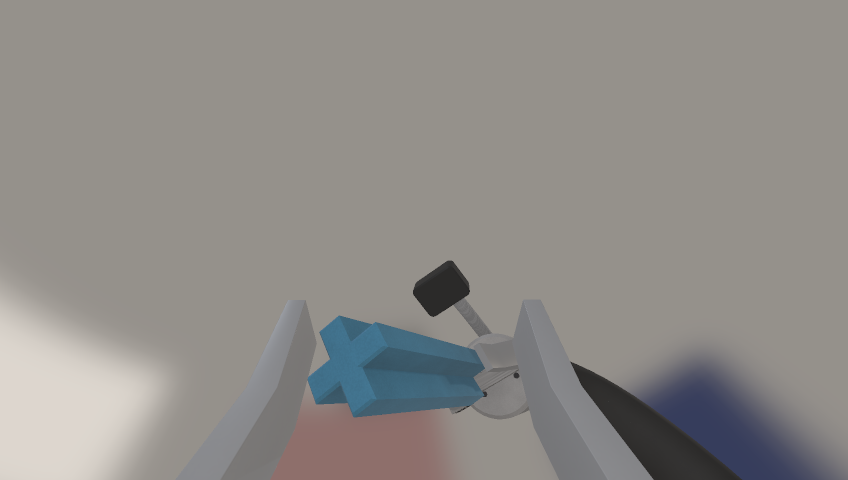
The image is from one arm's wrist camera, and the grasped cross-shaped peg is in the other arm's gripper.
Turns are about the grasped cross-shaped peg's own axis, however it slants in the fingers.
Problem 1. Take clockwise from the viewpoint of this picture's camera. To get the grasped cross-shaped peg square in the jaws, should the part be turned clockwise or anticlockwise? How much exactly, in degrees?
clockwise, 5.2°
